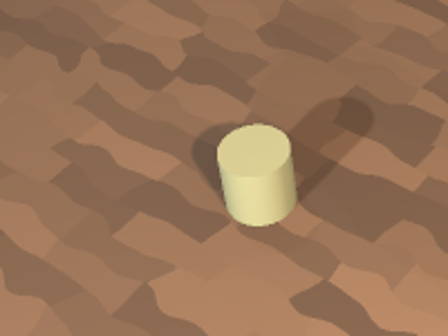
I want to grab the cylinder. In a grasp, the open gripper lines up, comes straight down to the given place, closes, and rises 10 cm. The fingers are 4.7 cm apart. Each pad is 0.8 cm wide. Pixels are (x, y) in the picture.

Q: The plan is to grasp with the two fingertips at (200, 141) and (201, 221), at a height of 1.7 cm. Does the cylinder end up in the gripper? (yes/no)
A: no
